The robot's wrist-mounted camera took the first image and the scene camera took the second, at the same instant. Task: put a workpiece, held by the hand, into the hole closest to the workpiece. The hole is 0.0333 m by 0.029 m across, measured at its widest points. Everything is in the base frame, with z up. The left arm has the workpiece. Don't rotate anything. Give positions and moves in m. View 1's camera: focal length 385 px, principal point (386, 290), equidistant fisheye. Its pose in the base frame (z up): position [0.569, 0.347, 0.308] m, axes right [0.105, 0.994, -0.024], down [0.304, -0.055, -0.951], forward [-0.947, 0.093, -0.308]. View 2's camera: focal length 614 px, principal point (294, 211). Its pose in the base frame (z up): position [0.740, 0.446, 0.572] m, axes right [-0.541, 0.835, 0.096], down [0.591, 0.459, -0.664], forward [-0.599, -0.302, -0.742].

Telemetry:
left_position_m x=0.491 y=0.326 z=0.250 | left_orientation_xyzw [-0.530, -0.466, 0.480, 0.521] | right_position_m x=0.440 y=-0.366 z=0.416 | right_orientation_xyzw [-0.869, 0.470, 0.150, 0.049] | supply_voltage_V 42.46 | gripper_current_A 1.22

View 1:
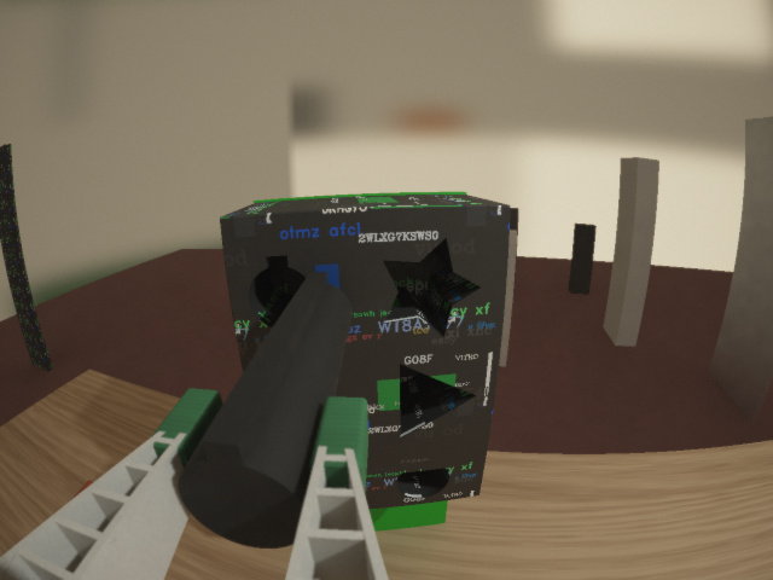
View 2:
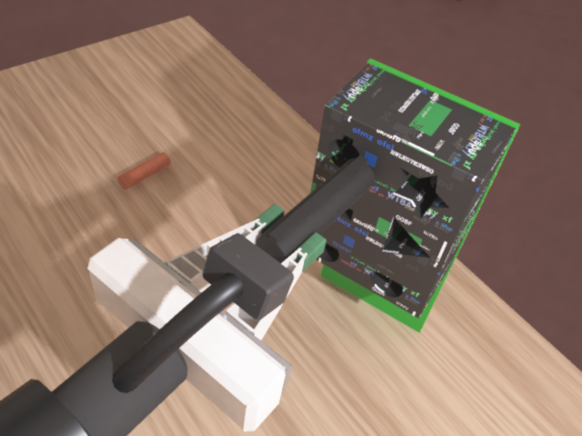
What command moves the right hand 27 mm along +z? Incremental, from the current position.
x=0.000 y=0.000 z=0.027

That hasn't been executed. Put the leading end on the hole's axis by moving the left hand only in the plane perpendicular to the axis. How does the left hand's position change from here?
x=0.000 y=-0.017 z=0.006
